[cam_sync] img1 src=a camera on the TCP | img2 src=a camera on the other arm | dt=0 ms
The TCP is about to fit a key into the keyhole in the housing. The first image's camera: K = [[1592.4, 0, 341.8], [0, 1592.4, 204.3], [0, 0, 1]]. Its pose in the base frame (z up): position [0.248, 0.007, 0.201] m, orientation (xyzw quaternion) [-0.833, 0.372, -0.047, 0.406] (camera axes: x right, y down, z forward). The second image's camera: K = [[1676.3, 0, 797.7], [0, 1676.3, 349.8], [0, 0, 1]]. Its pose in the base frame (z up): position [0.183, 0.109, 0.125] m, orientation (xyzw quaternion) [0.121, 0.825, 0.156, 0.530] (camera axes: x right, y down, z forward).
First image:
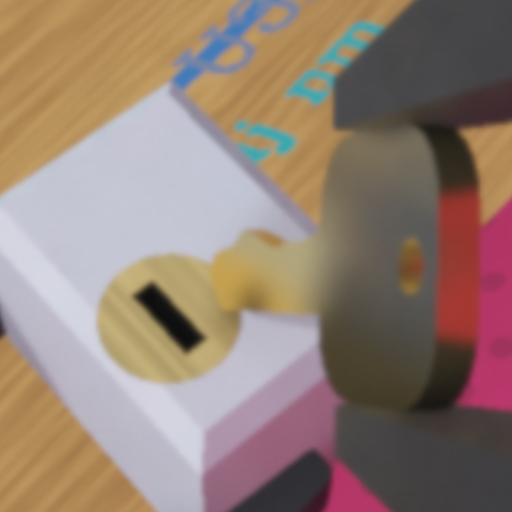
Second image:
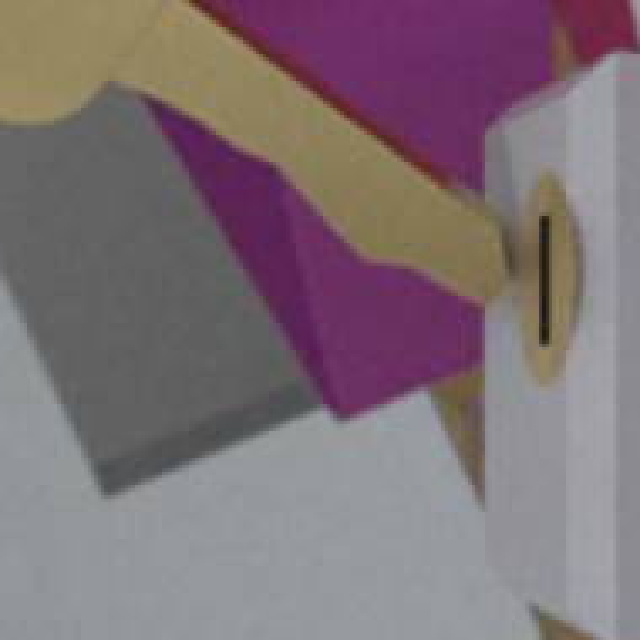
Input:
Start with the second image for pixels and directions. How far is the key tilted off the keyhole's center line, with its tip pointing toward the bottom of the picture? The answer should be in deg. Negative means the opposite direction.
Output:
+34.4
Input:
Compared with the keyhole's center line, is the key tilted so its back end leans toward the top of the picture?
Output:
Yes
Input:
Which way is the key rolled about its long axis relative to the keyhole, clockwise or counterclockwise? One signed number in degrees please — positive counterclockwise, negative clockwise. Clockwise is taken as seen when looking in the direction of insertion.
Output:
-36.6
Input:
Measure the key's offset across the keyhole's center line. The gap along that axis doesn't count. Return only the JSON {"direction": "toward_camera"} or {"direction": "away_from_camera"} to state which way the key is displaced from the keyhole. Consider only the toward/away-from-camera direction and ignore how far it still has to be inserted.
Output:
{"direction": "away_from_camera"}
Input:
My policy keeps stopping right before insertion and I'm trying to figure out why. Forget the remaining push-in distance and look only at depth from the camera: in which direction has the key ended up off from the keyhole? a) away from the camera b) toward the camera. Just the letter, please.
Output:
a
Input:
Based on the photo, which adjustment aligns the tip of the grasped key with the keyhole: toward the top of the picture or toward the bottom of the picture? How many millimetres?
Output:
Up, 0.6 mm
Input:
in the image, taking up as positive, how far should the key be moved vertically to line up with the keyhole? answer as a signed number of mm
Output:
+0.6 mm
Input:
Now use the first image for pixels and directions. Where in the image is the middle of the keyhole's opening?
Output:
[169, 317]
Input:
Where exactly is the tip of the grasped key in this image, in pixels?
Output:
[223, 267]
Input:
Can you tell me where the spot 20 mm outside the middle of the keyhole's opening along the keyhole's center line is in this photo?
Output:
[158, 213]
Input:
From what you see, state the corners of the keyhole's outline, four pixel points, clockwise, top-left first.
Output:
[130, 295], [153, 279], [208, 339], [185, 355]
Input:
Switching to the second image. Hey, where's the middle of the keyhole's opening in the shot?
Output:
[545, 279]
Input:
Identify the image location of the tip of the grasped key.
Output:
[501, 288]
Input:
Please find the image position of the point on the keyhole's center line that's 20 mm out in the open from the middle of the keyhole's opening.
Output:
[218, 274]
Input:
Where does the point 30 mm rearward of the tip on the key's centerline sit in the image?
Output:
[109, 8]
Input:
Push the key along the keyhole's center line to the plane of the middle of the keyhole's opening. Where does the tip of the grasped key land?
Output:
[517, 288]
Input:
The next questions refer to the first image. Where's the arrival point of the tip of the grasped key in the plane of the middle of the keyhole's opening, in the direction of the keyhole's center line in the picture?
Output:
[223, 272]
